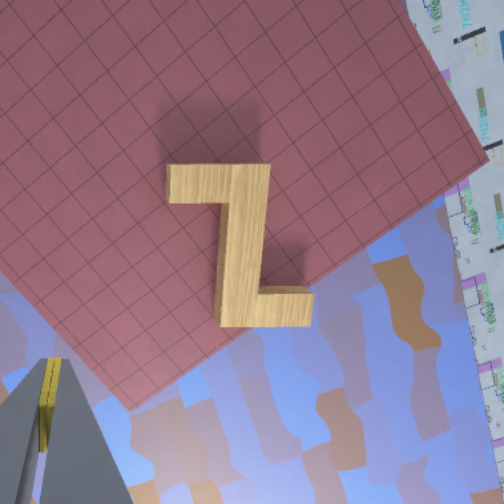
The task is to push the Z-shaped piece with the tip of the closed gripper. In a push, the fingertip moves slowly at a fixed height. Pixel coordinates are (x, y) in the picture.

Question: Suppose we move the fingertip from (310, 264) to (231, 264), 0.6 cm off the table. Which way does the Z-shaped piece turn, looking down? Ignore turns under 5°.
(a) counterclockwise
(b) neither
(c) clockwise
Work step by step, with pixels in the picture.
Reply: In the picture, it goes mostly left.
The center of mass is at (239, 246).
The push's line passes below the center of mass.
Pushing left, below the center of mass, turns it clockwise.
Answer: c
